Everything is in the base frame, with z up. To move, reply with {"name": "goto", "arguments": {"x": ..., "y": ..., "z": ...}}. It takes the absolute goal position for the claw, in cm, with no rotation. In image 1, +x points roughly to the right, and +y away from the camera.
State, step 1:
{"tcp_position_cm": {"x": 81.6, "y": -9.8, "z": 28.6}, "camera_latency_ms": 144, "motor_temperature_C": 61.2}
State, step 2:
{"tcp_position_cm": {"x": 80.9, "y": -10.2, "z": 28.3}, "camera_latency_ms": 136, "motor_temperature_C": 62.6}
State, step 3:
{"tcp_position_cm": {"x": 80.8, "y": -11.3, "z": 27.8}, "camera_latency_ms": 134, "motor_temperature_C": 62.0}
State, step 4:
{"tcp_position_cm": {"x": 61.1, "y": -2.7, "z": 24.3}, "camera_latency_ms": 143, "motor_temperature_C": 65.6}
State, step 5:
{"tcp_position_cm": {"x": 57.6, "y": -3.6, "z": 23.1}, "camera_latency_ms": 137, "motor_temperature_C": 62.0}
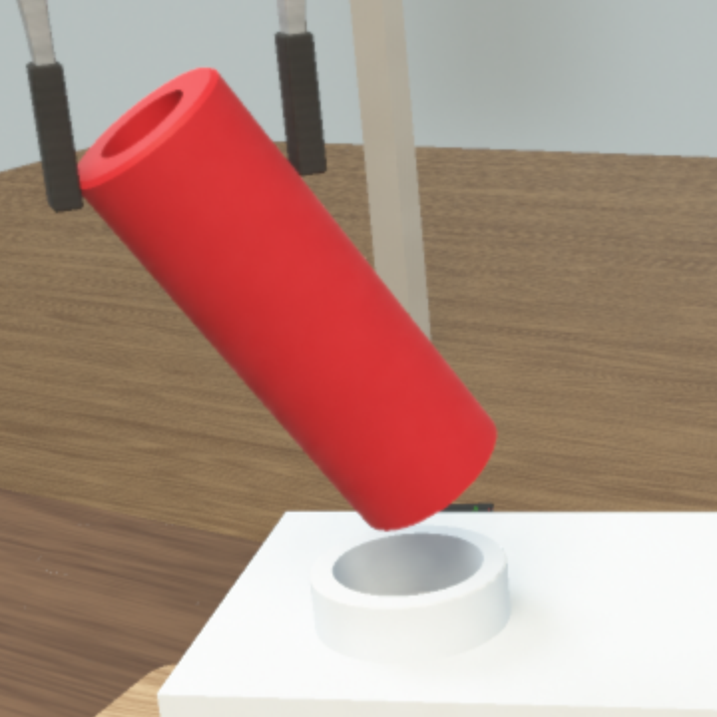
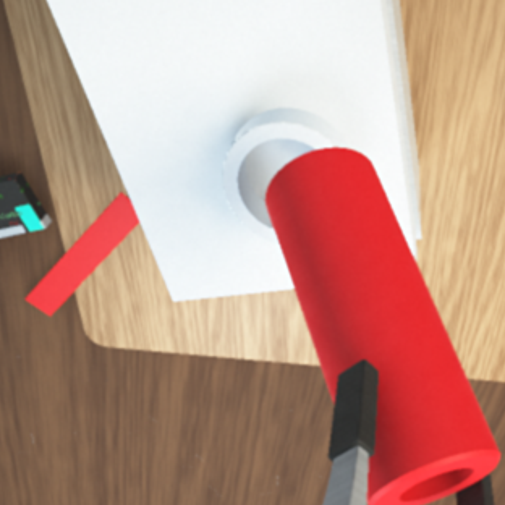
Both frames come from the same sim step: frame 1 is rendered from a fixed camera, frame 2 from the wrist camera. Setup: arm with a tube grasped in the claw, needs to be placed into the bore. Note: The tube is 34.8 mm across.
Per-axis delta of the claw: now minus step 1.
{"x": -24.0, "y": 6.2, "z": -5.5}
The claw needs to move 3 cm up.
{"name": "goto", "arguments": {"x": 57.6, "y": -3.6, "z": 26.1}}
